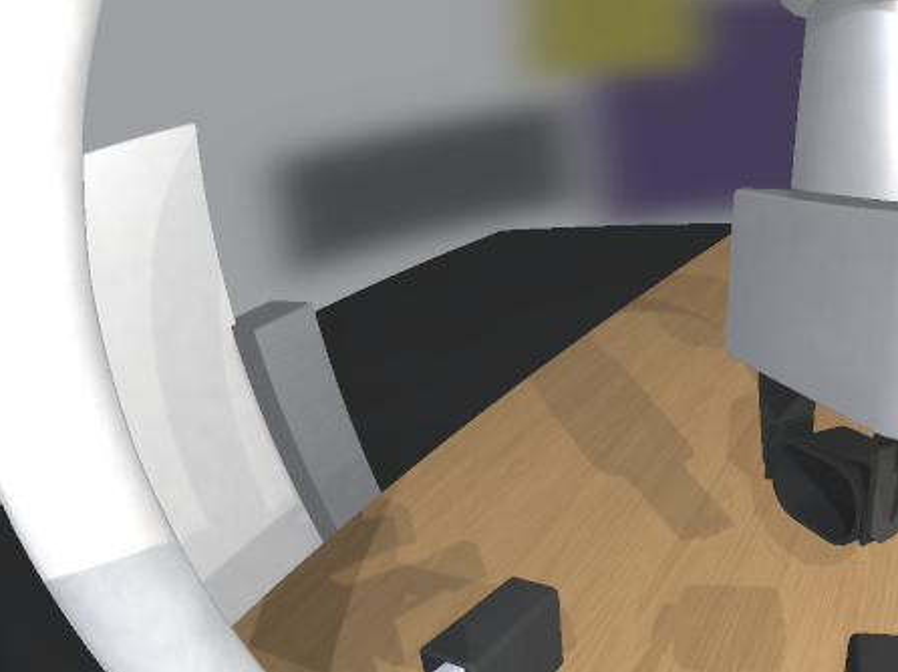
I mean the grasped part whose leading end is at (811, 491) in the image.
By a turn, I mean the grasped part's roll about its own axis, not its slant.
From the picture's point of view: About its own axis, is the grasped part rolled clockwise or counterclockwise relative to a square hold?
Counterclockwise
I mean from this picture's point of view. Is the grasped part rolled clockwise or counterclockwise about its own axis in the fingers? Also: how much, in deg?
Counterclockwise, 5°
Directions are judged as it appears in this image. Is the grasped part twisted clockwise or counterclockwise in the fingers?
Counterclockwise
